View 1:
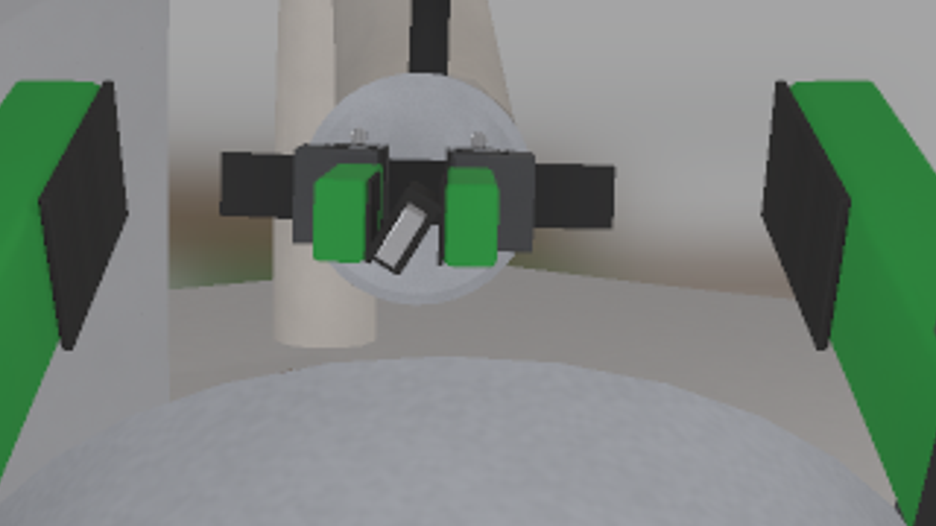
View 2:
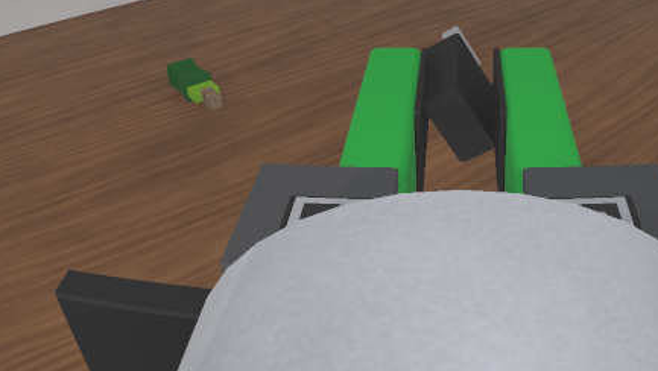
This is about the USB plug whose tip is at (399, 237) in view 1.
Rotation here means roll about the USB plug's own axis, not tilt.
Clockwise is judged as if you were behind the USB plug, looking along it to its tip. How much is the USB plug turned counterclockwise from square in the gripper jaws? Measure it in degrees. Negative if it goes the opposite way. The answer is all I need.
+30
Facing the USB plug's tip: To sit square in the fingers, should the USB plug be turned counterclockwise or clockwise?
Counterclockwise
